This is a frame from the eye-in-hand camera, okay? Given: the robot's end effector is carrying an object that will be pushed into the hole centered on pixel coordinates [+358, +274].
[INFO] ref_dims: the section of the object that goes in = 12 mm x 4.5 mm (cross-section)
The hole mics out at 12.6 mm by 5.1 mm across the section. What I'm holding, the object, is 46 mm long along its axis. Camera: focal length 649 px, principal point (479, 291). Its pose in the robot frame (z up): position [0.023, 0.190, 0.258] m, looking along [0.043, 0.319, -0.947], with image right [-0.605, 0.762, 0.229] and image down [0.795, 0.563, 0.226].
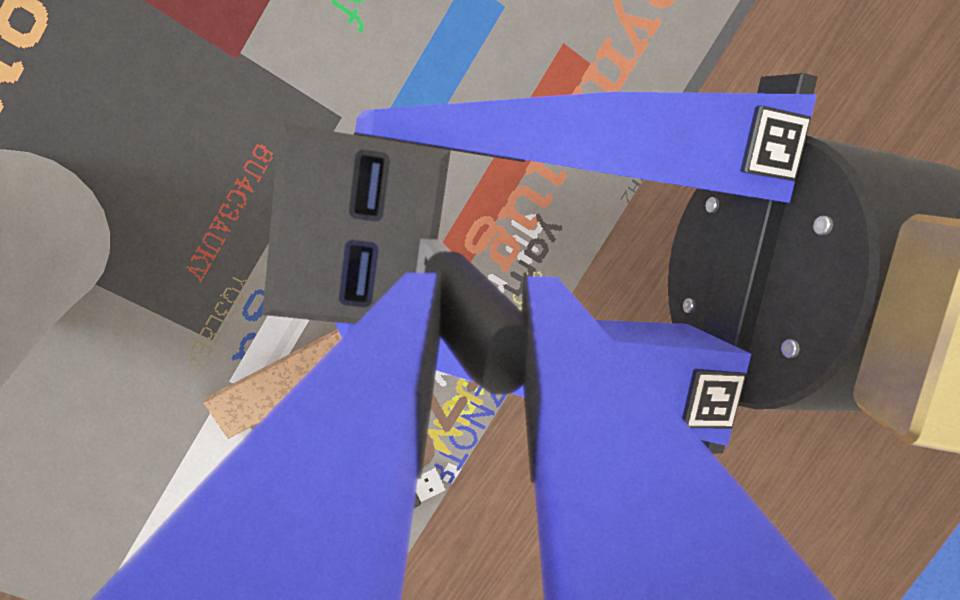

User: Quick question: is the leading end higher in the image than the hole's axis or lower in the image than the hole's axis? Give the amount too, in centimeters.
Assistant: Higher, 0.2 cm
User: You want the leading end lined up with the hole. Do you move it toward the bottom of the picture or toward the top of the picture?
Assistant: Down
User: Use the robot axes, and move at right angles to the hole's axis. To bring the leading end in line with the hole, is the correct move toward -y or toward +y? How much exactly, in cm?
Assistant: -y, 1.1 cm
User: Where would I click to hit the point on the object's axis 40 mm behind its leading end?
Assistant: (494, 344)
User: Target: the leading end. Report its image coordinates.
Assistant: (426, 264)
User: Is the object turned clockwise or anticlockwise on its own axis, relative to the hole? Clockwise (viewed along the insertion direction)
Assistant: Anticlockwise
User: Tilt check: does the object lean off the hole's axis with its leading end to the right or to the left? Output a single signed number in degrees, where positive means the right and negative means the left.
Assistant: -11
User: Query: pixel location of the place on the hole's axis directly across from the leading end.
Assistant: (358, 275)
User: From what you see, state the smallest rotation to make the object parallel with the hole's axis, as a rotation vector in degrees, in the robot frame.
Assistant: [14, 0, 0]
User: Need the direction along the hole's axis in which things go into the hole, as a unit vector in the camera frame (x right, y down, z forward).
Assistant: [-0.18, -0.23, 0.96]
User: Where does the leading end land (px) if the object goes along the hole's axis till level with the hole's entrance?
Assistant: (426, 263)
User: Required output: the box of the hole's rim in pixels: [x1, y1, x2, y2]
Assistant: [343, 244, 373, 302]
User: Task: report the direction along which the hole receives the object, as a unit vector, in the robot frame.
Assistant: [-0.03, 0.04, -1.00]
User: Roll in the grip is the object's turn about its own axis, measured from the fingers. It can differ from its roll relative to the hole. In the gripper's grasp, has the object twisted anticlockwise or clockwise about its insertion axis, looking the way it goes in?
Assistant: Clockwise
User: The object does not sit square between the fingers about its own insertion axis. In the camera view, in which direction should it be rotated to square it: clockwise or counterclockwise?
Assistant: Counterclockwise
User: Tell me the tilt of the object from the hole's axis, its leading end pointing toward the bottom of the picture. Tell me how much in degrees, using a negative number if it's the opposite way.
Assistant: -9
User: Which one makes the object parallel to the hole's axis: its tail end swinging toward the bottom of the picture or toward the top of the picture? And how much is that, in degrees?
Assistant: Up, 9°
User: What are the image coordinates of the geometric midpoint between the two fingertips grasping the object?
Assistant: (480, 306)
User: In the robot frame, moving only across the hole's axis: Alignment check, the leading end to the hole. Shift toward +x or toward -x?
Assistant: +x
